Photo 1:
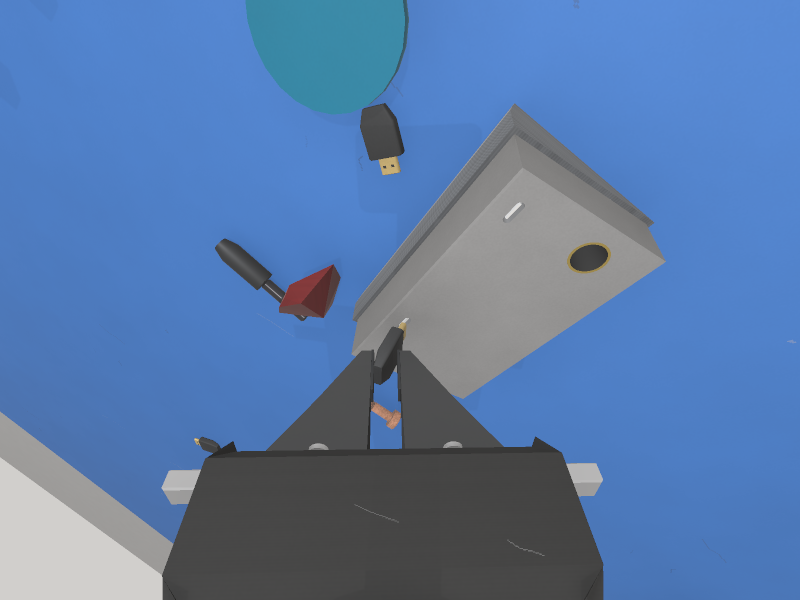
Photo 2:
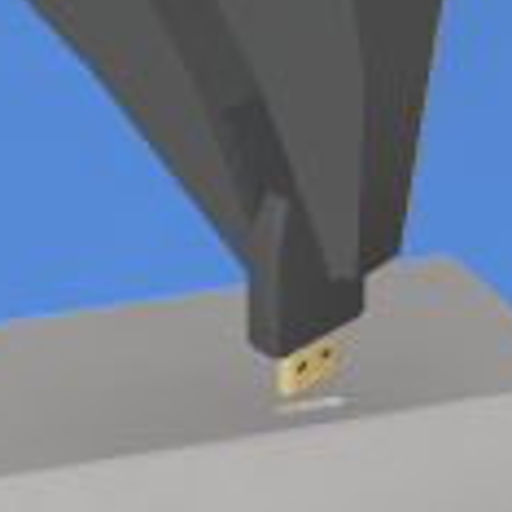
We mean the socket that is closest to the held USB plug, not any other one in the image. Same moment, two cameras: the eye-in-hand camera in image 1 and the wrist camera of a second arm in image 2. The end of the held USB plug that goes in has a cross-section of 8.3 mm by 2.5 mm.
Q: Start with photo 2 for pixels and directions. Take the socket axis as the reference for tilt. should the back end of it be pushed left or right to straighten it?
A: left
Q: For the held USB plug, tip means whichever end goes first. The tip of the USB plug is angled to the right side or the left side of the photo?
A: It is angled to the left side.
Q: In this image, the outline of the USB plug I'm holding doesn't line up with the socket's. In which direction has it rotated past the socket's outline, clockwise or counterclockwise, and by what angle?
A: Counterclockwise, 30.1°.
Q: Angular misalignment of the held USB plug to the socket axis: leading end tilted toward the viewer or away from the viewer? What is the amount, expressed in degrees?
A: 18.5 degrees away
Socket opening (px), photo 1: [403, 323]
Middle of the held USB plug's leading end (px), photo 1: [403, 329]
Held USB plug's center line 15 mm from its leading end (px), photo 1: [389, 354]
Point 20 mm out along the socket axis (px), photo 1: [400, 364]
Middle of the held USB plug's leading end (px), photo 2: [306, 379]
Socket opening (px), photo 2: [308, 405]
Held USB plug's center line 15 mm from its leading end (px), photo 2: [306, 268]
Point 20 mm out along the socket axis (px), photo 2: [291, 234]
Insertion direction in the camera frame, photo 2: [0.07, 0.92, 0.39]
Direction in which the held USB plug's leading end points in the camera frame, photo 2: [-0.06, 0.76, 0.65]
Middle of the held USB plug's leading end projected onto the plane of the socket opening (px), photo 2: [309, 405]
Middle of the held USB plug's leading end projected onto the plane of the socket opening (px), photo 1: [403, 323]
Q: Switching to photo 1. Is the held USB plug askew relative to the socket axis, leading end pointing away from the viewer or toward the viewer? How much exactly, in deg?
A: 8.1 degrees away
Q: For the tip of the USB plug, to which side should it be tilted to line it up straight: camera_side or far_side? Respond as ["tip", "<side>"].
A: ["tip", "camera_side"]
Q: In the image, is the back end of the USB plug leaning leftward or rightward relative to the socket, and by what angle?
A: Leftward, 17.4°
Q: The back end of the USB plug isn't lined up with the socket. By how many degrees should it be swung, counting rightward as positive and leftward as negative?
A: +17.4°
